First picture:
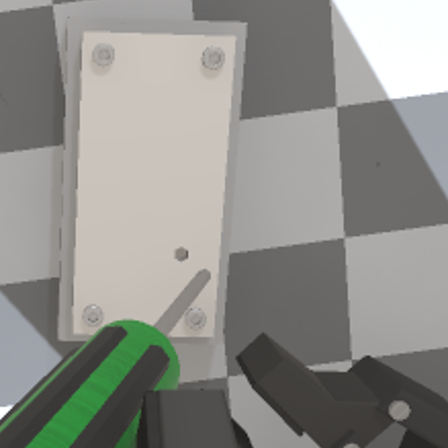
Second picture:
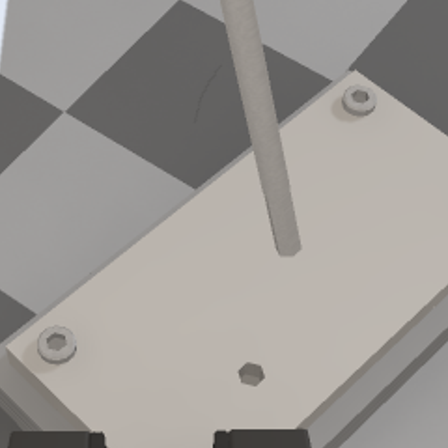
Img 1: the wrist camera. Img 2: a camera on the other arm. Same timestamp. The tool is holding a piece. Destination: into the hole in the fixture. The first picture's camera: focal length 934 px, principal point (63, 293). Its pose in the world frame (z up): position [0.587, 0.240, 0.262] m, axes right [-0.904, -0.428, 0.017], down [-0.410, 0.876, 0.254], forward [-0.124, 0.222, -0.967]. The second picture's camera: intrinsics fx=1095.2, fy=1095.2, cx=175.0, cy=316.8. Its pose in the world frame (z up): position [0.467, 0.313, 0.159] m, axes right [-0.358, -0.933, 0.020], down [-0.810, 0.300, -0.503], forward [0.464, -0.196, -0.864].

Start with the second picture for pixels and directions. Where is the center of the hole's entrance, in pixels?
(251, 374)

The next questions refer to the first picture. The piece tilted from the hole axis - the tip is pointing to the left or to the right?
right

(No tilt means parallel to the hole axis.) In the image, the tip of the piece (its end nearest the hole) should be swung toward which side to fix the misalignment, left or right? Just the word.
left

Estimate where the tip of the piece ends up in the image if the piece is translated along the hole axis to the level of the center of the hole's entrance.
(185, 247)

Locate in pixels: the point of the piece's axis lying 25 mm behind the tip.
(183, 301)

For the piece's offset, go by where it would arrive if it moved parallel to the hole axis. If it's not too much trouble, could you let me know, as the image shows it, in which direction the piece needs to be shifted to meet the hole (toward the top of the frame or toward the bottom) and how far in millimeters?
Toward the bottom of the frame, 2 mm

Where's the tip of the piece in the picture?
(204, 274)

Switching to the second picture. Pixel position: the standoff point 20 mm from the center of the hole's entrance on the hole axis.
(263, 305)

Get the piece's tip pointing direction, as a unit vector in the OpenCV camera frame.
[0.22, 0.67, 0.70]

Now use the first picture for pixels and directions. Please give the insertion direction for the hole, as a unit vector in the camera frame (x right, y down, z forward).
[-0.02, -0.25, 0.97]

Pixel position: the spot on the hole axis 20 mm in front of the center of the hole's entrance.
(192, 271)

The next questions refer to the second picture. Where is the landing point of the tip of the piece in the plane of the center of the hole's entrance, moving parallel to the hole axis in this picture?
(265, 369)

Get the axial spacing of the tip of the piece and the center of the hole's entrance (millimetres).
32

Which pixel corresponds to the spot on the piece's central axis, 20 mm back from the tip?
(261, 119)

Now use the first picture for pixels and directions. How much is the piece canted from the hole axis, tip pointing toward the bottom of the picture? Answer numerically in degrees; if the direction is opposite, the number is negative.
0

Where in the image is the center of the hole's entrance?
(181, 254)

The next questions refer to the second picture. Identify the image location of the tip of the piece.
(289, 249)

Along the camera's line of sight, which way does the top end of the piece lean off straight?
Away from the camera

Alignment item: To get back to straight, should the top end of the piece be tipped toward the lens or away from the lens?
The top end should be tipped 11° toward the lens.
